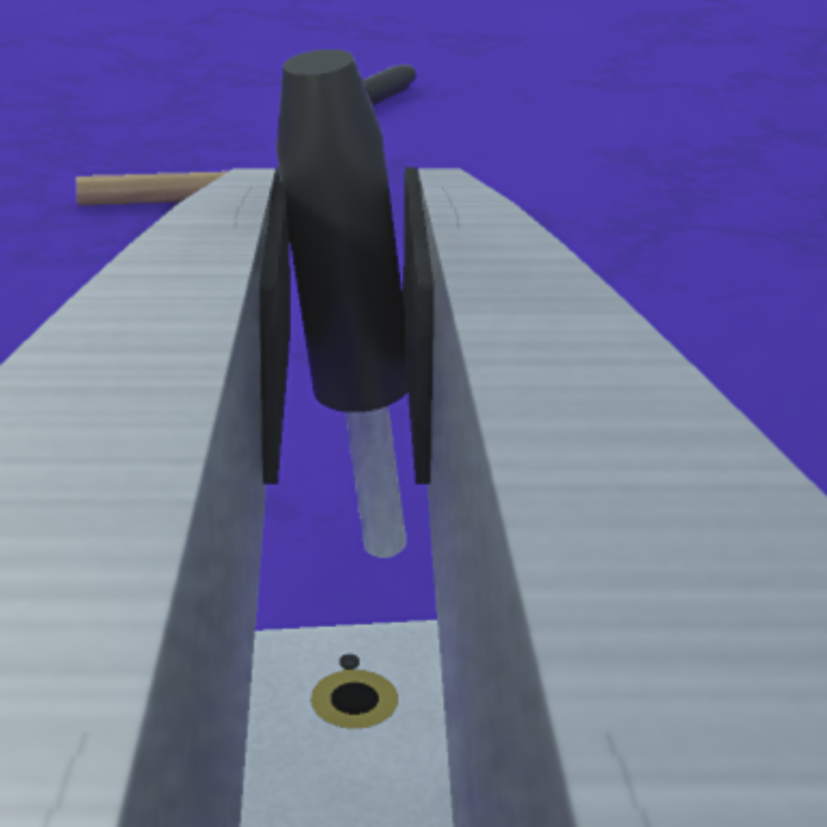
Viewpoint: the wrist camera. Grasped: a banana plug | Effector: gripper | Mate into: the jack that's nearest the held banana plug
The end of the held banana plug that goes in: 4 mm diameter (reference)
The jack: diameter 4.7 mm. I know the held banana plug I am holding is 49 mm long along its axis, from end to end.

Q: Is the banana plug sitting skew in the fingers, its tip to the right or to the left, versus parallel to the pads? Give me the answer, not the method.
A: Right
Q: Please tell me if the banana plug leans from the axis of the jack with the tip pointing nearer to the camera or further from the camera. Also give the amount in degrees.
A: 4 degrees further
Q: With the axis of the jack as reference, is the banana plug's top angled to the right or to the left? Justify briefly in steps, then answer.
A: Tip at (385, 548)
30 mm back along its center line: (346, 265)
If it were straight, that would be at (388, 254)
The difference has a component of 42.0 px to the left
At about 11.48 px/mm, that's 42.0 / 11.48 = 3.7 mm
Its top leans asin(3.7 / 30) = 7° that way, so its tip points to the right
Final answer: Left
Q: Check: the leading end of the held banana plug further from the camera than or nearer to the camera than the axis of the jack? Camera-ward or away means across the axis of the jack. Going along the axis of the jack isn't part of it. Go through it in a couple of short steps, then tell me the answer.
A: Tip at (385, 548), jack at (354, 698)
Gap along the axis ≈ 15.1 mm
Pushed straight in, it lands at (384, 681)
Its miss has a component of 17.2 px further from the camera
Scale that way ≈ 6.94 px/mm
Offset = 17.2 / 6.94 = 2.5 mm
Final answer: Further
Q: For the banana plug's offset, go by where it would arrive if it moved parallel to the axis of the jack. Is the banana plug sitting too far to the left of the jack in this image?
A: No
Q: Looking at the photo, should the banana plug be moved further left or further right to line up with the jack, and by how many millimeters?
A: Further left, 2.9 mm
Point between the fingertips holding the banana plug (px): (346, 250)
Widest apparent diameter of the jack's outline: 49 px
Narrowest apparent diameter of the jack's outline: 33 px
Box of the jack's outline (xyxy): [330, 682, 379, 715]
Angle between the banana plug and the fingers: 85 degrees
